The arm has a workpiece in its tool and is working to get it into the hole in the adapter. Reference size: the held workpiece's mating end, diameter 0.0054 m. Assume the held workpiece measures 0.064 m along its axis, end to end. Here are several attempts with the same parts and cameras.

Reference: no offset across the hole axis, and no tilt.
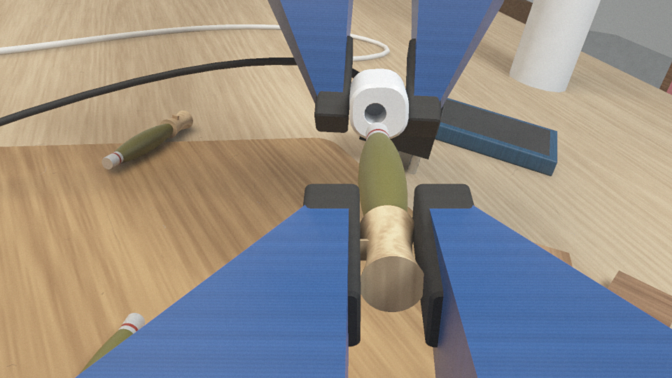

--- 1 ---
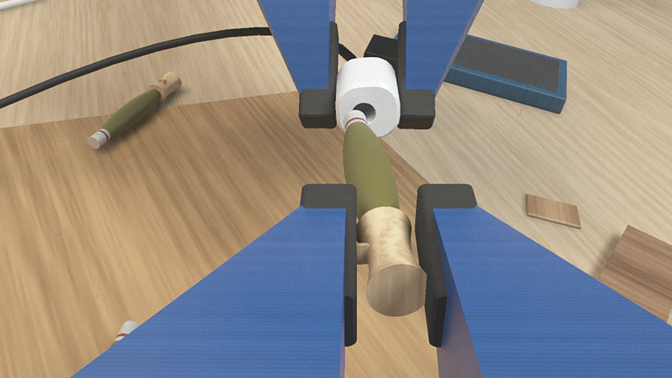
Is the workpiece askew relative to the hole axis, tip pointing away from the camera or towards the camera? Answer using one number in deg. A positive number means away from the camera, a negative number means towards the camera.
5
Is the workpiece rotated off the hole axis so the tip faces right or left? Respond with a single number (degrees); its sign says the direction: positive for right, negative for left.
-5
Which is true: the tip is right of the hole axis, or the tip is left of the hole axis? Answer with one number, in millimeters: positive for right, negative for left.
-2.2
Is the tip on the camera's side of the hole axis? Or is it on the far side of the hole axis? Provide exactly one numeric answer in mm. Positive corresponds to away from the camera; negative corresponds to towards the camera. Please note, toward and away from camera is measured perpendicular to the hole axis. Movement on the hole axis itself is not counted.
0.0
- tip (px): (354, 120)
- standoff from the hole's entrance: 3.2 mm

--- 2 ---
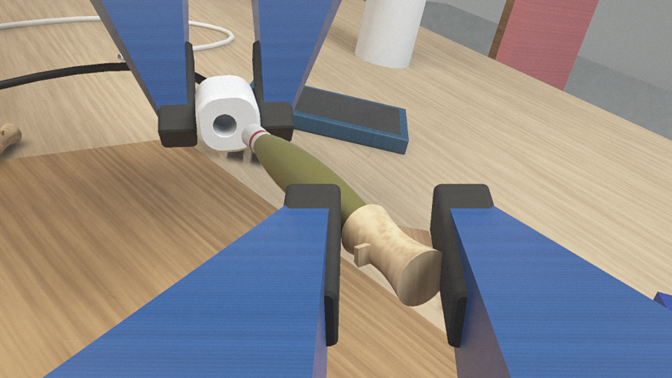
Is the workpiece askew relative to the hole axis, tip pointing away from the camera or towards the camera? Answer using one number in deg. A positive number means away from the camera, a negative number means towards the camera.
-3
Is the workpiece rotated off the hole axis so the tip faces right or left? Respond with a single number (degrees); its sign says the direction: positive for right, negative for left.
-17
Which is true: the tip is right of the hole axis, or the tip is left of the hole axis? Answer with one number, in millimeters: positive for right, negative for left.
5.7
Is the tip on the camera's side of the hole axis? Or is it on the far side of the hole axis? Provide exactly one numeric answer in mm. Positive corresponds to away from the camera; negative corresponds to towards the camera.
-0.8
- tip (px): (252, 134)
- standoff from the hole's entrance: 11.2 mm
